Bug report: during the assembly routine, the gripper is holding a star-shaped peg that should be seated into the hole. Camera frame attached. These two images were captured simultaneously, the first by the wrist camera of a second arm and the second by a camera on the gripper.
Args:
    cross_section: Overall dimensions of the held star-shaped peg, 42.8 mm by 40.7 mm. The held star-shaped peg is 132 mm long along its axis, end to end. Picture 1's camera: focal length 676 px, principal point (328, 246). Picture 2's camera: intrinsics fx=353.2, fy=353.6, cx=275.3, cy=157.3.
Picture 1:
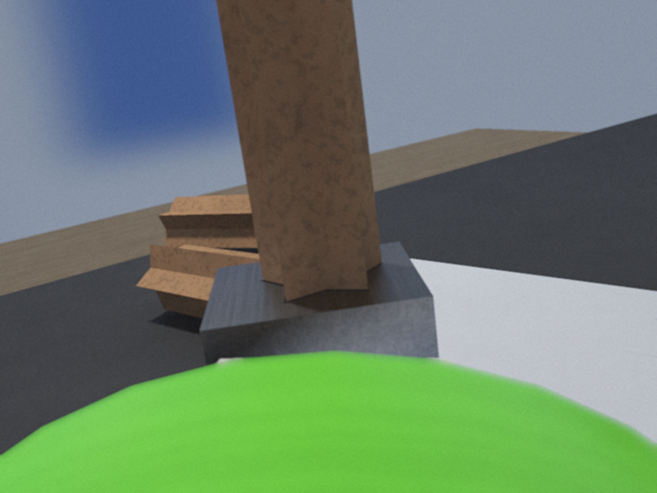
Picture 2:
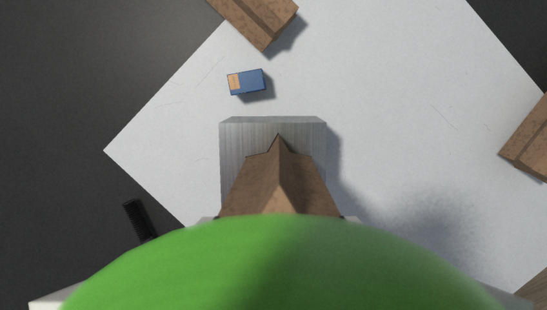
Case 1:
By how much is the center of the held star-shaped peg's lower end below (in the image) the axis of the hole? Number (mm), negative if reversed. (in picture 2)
-0.3
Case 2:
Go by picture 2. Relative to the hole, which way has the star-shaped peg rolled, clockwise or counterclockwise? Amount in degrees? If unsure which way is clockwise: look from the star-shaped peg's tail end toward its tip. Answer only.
0°
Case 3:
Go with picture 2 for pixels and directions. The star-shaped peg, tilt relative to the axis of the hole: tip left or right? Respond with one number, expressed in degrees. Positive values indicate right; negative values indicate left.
0
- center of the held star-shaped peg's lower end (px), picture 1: (323, 277)
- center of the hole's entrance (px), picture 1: (323, 278)
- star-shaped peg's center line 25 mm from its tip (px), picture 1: (314, 207)
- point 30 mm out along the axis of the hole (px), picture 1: (311, 193)
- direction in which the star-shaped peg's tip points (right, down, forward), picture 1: [0.13, 0.95, 0.28]
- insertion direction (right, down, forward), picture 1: [0.13, 0.95, 0.28]
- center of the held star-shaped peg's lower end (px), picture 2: (278, 167)
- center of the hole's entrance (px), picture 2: (278, 167)
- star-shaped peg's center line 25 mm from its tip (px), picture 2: (278, 175)
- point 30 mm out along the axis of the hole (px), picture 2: (278, 178)
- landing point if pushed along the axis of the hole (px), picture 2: (278, 166)
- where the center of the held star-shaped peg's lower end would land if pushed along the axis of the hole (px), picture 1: (323, 277)
